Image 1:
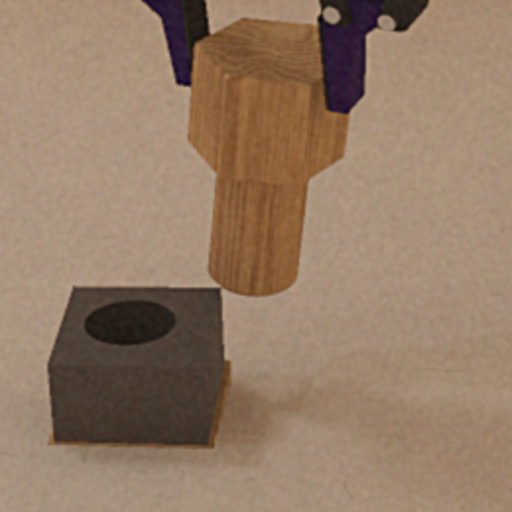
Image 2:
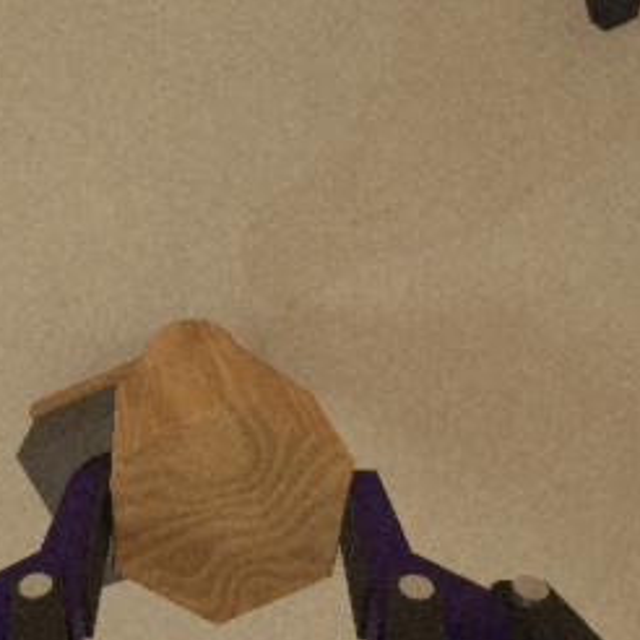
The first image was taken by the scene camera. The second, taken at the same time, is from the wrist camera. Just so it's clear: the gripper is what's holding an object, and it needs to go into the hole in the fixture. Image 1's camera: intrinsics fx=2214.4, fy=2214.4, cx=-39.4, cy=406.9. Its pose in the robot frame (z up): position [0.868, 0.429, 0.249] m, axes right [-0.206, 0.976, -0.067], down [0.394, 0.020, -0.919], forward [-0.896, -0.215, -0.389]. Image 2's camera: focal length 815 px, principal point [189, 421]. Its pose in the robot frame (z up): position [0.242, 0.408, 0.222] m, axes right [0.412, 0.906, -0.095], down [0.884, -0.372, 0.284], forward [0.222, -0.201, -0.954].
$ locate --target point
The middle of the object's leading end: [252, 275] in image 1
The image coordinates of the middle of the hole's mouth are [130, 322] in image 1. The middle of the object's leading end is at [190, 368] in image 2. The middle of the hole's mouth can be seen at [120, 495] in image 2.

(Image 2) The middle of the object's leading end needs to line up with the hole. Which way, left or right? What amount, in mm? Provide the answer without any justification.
11.5 mm left
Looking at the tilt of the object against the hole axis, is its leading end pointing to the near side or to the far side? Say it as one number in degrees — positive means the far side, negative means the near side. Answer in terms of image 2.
2
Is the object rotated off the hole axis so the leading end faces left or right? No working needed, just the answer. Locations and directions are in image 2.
left
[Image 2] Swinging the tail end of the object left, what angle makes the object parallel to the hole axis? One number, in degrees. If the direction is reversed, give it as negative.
7
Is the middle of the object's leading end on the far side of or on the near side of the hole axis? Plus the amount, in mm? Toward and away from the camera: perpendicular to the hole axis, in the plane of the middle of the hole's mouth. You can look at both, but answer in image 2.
38.6 mm to the near side
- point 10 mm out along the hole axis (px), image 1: [127, 290]
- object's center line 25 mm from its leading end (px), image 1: [260, 199]
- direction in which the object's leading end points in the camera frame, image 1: [-0.01, 0.82, 0.57]
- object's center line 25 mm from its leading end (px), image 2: [201, 408]
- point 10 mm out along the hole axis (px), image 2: [115, 515]
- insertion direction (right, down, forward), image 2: [0.04, -0.41, 0.91]
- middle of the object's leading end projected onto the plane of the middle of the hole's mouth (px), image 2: [190, 365]
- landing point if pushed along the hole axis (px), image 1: [252, 280]
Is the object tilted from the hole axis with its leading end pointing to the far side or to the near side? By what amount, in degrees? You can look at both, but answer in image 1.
4° to the far side
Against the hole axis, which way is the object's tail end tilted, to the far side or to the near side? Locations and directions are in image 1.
near side
